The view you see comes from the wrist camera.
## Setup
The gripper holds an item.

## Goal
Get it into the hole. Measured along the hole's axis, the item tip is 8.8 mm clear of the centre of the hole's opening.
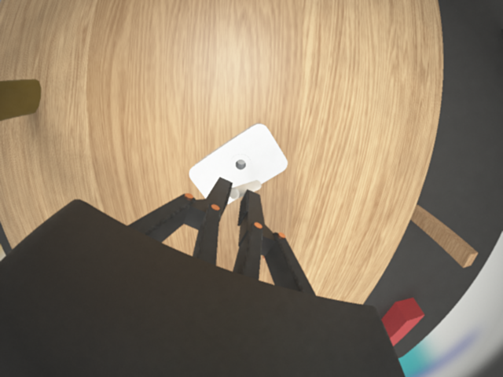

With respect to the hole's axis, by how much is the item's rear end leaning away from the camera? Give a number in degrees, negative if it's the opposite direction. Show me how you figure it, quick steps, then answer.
Tip at (257, 184)
30 mm back along its center line: (241, 190)
If it were straight, that would be at (258, 197)
The difference has a component of 5.1 px nearer to the camera
At about 1.16 px/mm, that's 5.1 / 1.16 = 4.4 mm
Its rear end leans asin(4.4 / 30) = 8° that way, so its tip points further from the camera
Answer: -8
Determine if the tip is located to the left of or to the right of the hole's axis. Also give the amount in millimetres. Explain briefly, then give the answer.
Tip at (257, 184), hole at (240, 164)
Gap along the axis ≈ 8.8 mm
Pushed straight in, it lands at (256, 181)
Its miss has a component of 16.7 px to the right
Scale that way ≈ 1.05 px/mm
Offset = 16.7 / 1.05 = 15.9 mm
Answer: Right, 15.9 mm
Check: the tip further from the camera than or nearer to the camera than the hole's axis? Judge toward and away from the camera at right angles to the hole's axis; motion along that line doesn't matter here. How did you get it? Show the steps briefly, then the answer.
Tip at (257, 184), hole at (240, 164)
Gap along the axis ≈ 8.8 mm
Pushed straight in, it lands at (256, 181)
Its miss has a component of 16.6 px further from the camera
Scale that way ≈ 1.0 px/mm
Offset = 16.6 / 1.0 = 16.6 mm
Answer: Further
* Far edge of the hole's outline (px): (240, 169)
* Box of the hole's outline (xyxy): [235, 159, 246, 169]
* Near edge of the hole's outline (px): (240, 159)
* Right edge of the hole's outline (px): (246, 164)
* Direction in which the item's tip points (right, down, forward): [0.42, -0.20, 0.88]
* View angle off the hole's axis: 15°
